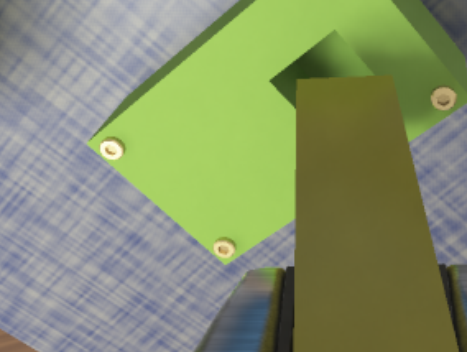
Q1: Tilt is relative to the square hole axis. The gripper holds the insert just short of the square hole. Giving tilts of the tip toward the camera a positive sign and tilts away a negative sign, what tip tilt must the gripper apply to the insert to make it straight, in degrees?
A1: -2°
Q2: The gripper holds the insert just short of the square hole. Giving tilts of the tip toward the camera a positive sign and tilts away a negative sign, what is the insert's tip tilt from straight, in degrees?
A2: +2°
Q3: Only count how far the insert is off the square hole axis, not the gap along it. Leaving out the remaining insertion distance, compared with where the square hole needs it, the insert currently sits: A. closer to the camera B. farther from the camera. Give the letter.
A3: B
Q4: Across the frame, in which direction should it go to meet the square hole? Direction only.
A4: left
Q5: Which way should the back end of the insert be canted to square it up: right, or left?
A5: It should be canted left.
